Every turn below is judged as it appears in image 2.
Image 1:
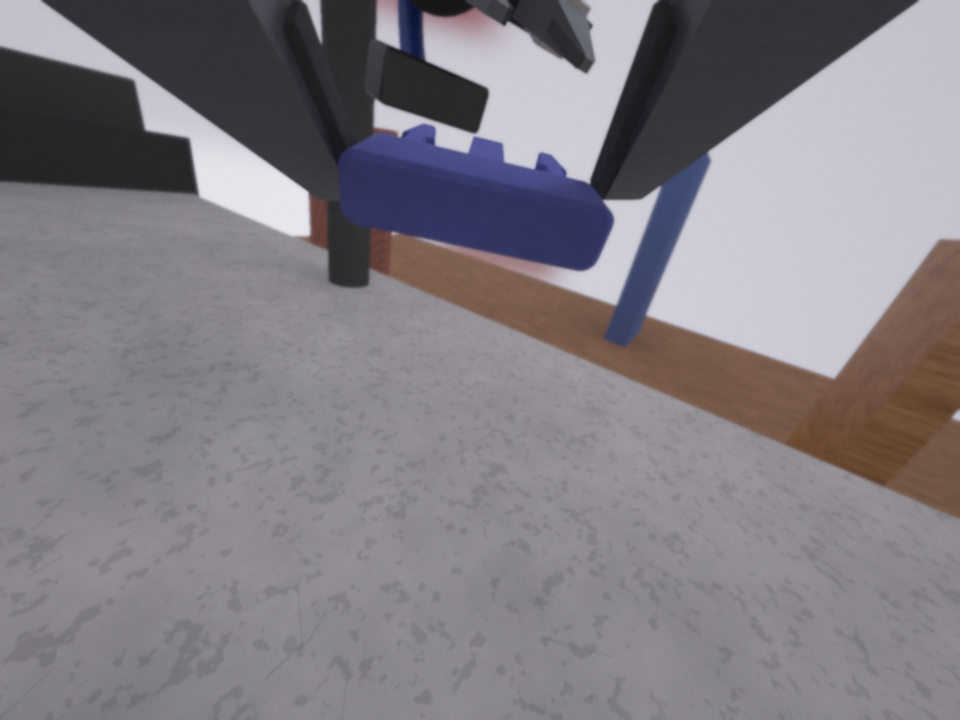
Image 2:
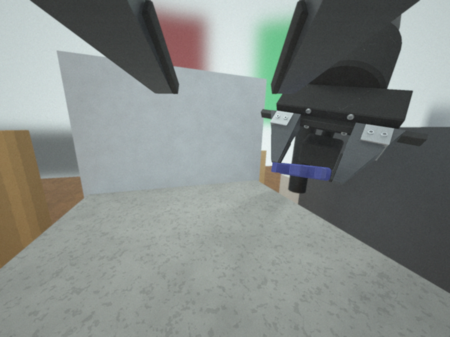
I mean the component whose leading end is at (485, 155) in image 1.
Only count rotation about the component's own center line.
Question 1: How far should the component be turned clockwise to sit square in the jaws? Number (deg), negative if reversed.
+12
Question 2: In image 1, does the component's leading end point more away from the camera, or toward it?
Away
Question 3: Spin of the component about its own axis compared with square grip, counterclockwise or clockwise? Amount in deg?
Counterclockwise, 12°
